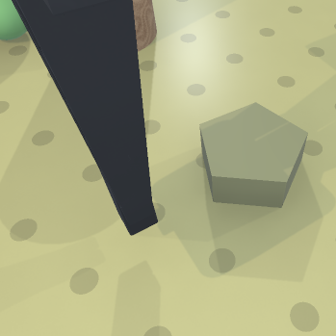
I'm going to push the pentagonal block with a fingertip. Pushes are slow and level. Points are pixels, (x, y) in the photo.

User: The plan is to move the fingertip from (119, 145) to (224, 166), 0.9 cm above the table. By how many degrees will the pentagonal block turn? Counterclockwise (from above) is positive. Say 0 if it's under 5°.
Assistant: 20
